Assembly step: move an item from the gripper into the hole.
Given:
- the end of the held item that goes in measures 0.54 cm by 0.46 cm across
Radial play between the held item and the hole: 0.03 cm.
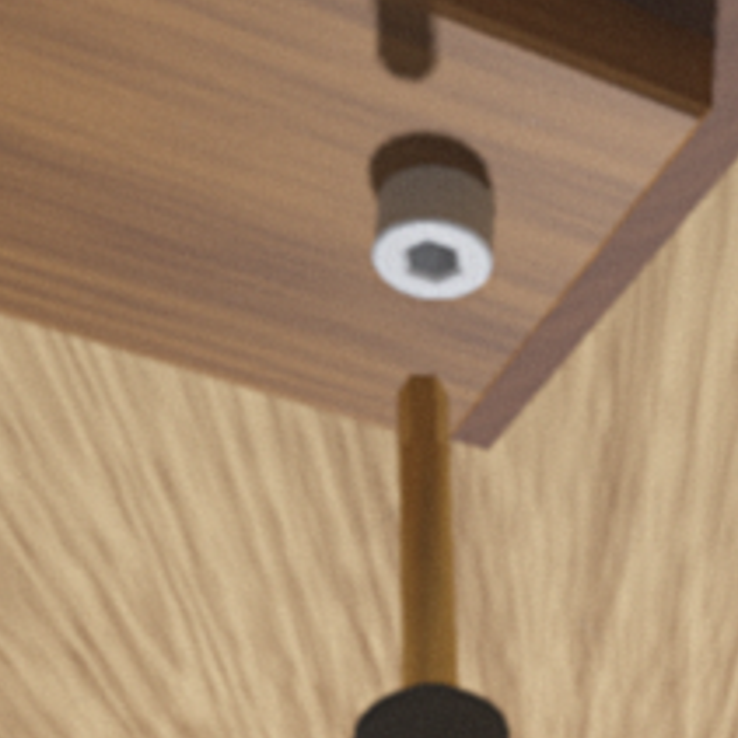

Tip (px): [422, 391]
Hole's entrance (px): [431, 262]
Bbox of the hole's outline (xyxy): [405, 243, 458, 280]
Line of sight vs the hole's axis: 54 degrees
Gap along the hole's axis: 16 mm
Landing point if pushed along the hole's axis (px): [434, 257]
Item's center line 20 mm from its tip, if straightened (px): [406, 570]

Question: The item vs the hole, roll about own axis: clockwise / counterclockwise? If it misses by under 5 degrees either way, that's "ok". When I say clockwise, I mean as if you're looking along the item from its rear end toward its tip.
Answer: Counterclockwise

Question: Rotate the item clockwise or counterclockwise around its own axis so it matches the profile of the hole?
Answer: Clockwise

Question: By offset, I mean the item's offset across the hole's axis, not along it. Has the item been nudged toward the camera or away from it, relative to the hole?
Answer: Toward it

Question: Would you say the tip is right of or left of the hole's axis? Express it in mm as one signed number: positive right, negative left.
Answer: 0

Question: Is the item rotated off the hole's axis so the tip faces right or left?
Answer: Left

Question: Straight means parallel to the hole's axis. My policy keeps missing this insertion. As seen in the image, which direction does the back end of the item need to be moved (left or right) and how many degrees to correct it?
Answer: Left, 5 degrees

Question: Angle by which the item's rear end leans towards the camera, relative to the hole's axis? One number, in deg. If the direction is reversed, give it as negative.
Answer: +19

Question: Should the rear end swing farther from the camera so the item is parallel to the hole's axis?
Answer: Yes
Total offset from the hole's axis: 1 mm
